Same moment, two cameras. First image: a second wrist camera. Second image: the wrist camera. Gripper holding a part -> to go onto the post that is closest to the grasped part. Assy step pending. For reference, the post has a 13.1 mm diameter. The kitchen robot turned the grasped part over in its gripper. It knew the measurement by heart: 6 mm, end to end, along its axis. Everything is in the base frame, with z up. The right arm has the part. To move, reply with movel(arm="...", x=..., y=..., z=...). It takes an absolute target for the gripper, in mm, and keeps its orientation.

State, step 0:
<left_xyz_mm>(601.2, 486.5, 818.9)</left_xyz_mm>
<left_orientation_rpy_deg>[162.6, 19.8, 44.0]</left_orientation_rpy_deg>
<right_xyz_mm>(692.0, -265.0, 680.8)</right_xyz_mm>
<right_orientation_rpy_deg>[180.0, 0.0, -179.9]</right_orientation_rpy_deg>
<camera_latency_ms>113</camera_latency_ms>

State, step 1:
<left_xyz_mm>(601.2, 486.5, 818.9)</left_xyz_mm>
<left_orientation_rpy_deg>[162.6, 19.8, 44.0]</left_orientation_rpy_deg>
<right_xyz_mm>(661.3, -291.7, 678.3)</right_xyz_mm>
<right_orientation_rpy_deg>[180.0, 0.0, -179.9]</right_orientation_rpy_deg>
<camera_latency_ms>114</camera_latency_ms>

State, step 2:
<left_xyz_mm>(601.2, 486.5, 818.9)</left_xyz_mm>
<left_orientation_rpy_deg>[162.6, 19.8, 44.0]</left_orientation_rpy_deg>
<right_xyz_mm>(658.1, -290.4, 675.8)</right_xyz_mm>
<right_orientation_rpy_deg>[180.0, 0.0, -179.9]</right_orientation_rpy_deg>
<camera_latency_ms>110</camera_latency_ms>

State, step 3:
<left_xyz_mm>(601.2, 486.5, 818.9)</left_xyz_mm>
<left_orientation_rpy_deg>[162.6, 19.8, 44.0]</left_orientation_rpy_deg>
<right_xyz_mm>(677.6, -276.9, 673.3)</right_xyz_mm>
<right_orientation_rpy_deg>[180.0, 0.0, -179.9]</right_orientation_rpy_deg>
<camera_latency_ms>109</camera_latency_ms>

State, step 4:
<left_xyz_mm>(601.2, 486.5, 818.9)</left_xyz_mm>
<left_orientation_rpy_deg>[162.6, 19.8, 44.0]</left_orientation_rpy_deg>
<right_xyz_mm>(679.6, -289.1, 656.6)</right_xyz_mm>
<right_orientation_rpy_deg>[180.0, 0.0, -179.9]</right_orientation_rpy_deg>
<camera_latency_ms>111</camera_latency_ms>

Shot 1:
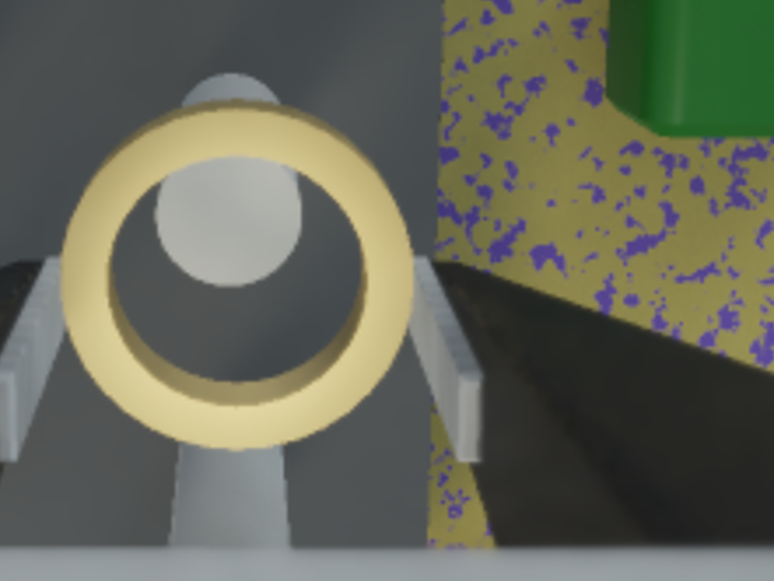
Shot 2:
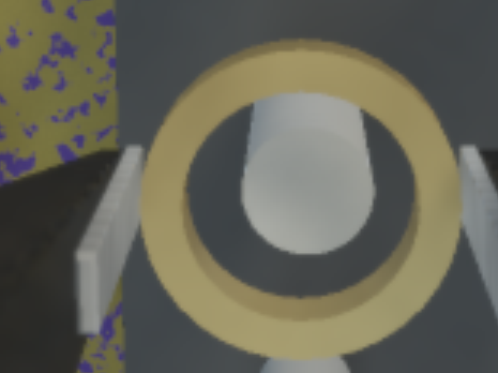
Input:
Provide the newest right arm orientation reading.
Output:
[180.0, 0.0, -179.9]
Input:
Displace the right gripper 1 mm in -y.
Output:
movel(arm="right", x=679.6, y=-290.1, z=656.6)
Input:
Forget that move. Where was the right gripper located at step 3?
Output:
(677.6, -276.9, 673.3)
